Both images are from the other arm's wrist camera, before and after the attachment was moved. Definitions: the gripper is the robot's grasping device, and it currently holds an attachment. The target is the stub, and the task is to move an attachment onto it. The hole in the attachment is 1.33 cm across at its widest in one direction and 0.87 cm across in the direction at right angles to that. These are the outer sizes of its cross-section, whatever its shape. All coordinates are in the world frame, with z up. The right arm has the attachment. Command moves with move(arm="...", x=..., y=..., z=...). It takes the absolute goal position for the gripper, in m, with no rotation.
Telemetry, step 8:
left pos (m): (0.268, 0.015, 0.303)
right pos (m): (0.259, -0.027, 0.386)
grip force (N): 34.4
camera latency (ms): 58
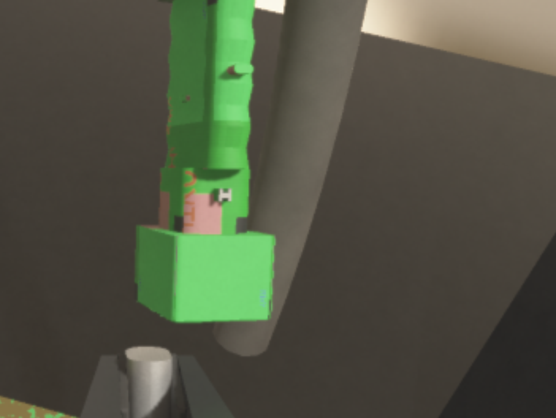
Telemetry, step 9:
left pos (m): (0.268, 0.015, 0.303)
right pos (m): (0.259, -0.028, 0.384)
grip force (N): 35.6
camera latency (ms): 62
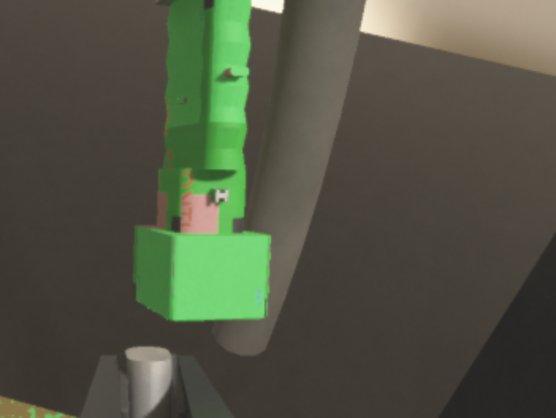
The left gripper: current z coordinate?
0.303

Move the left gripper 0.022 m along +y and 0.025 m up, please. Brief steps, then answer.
Now at (0.268, 0.015, 0.303)
Move by (0.000, 0.022, 0.025)
x: 0.268 + 0.000 = 0.268
y: 0.015 + 0.022 = 0.037
z: 0.303 + 0.025 = 0.328
=> move(arm="left", x=0.268, y=0.037, z=0.328)
